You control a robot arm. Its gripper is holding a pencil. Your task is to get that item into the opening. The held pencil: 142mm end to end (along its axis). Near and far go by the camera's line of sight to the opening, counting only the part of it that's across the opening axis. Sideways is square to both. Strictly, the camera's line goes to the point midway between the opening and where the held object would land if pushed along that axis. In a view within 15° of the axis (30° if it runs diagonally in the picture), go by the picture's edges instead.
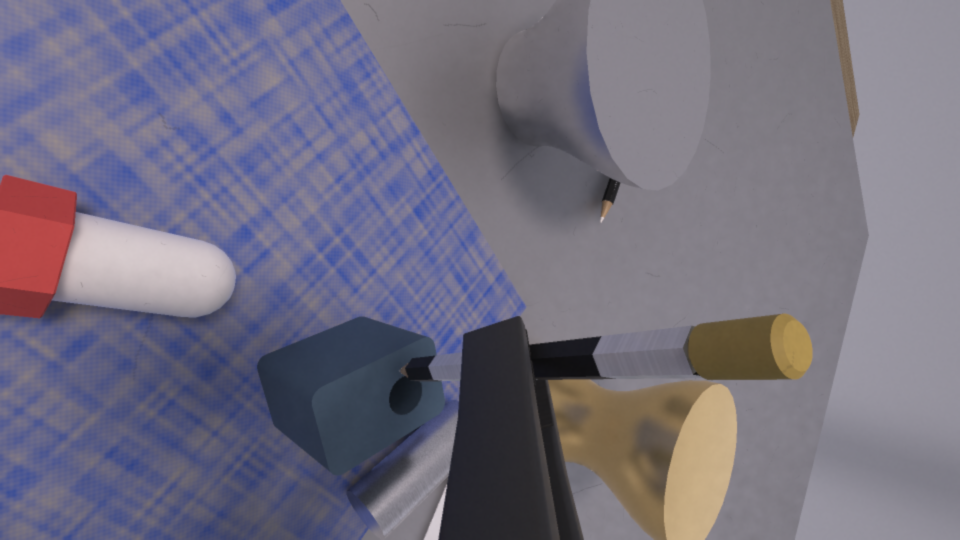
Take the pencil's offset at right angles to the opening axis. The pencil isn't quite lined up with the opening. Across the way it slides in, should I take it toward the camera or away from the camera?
away

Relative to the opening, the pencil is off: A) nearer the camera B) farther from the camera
A

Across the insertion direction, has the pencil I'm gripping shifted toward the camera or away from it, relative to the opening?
It has shifted toward the camera.

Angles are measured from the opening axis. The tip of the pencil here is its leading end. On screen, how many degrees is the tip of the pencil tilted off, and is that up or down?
8.4°, down

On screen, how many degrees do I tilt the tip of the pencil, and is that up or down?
8.4°, up

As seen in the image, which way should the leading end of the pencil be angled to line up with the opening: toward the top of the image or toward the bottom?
top

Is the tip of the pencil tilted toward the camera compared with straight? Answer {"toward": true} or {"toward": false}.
{"toward": false}

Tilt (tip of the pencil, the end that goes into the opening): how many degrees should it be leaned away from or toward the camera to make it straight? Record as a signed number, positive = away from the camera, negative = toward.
-20.0°

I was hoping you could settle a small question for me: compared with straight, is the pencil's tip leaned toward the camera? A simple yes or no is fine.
No

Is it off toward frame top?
Yes
